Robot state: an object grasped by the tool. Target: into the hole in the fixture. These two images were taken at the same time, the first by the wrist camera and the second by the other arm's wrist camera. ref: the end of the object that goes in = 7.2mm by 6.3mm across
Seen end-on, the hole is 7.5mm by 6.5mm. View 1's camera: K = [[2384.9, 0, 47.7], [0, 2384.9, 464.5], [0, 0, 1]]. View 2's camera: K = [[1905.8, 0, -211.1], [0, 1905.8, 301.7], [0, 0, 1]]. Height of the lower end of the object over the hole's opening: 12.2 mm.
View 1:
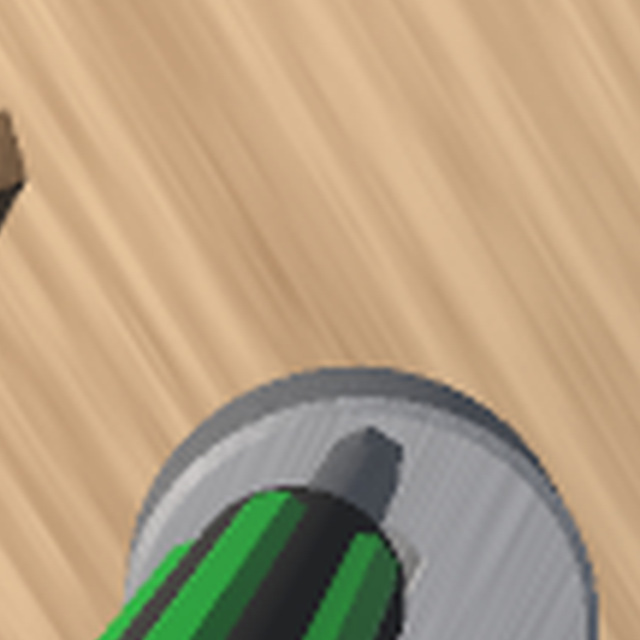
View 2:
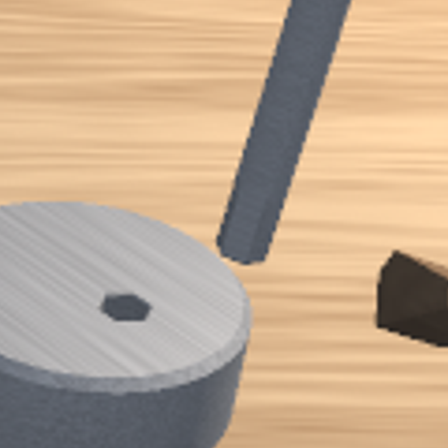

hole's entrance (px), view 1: [384, 564]
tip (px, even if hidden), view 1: [368, 461]
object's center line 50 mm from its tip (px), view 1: [304, 578]
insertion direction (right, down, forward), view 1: [0.07, -0.24, 0.97]
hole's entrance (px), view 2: [124, 306]
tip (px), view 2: [239, 254]
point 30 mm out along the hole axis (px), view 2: [157, 119]
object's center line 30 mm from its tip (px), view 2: [305, 48]
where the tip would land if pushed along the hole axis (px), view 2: [223, 328]
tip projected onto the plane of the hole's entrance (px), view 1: [361, 432]

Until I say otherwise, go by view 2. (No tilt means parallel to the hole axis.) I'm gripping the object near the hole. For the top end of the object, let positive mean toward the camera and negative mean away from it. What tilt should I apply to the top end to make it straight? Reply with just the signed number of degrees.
8

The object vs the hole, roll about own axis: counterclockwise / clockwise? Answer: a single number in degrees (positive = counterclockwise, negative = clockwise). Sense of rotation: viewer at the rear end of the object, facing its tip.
22

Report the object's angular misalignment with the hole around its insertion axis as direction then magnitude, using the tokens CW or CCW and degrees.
CCW 22

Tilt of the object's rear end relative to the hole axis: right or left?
right

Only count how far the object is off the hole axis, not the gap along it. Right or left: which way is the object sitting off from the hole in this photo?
right

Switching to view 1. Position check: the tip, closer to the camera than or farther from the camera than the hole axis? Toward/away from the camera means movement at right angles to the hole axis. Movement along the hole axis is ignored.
closer

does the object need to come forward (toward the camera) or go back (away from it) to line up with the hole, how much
back, 14 mm
